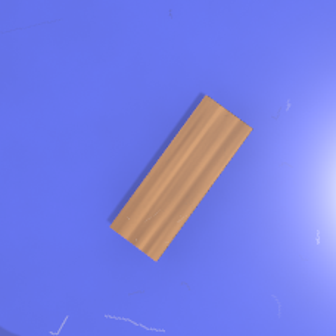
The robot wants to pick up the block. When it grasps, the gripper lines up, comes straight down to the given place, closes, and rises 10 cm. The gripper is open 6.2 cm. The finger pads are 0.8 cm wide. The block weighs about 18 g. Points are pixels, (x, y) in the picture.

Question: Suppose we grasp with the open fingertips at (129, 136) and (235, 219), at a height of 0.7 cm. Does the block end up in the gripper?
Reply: Yes
